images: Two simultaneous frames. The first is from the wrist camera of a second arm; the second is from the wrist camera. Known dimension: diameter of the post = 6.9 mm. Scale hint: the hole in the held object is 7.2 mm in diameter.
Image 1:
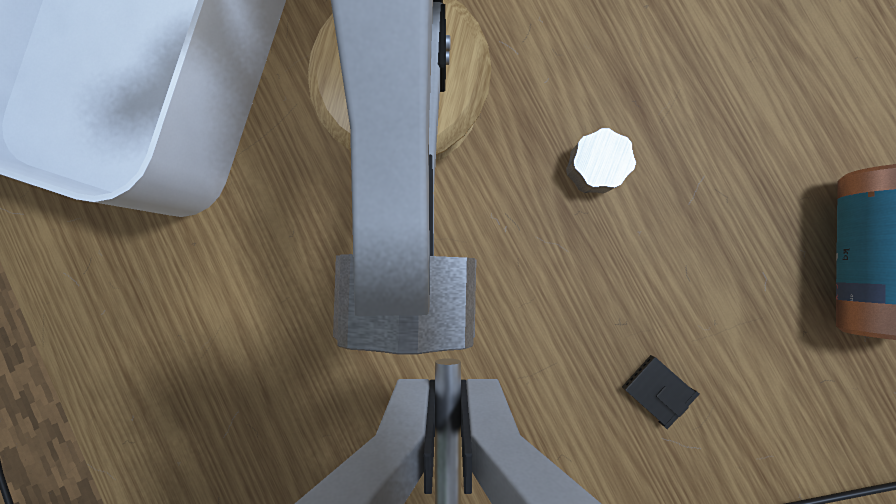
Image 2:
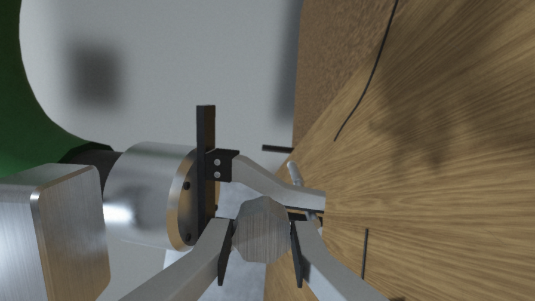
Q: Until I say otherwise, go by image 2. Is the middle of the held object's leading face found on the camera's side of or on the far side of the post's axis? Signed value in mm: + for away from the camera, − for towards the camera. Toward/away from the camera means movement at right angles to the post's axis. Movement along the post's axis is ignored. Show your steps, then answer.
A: Image 2: leading end at (261, 220), post at (314, 224)
Image 1: leading end at (405, 339), post at (447, 361)
Let g be the gap along the axis, d the offset away from image 2's camera, and s the offset to the right in image 2
s ≈ -27.9 mm
In image 2 it looks -10.8 mm out along the axis: 0.53 g + 0.83 d + 0.15 s = -10.8
In image 1 it looks 4.1 mm out along the axis: 0.97 g + 0.06 d + 0.23 s = 4.1
Solving: g = 11.8 mm, d = -15.5 mm
Answer: -15.5
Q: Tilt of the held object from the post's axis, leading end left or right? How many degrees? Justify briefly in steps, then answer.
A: Leading end at (261, 220)
10 mm back along its center line: (262, 231)
If it were straight, that would be at (261, 230)
The difference has a component of 0.4 px right
At about 2.09 px/mm, that's 0.4 / 2.09 = 0.2 mm
Its back end leans asin(0.2 / 10) = 1° that way, so its leading end points left
Answer: Left, 1°
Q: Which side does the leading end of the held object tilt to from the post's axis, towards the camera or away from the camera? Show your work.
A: If it were straight, the held object would be seen about 29° from end-on
It's seen about 31° from end-on
Its back end leans 31 - 29 = 2° away from the camera, so its leading end points towards the camera
Answer: Towards
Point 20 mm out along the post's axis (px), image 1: (447, 287)
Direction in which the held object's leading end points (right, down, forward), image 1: [-0.02, 1.00, -0.04]
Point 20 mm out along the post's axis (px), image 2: (323, 245)
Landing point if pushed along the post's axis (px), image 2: (262, 209)
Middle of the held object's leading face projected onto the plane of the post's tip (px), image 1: (405, 401)
